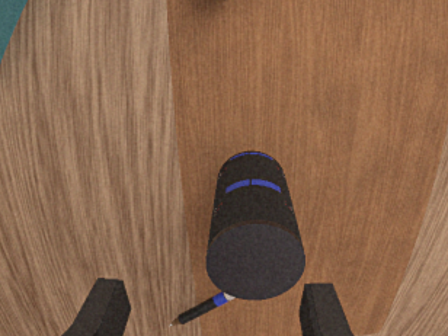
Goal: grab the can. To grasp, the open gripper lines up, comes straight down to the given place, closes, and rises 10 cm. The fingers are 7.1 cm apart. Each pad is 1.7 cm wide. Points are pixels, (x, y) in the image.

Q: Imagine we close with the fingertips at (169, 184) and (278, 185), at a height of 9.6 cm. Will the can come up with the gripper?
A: No
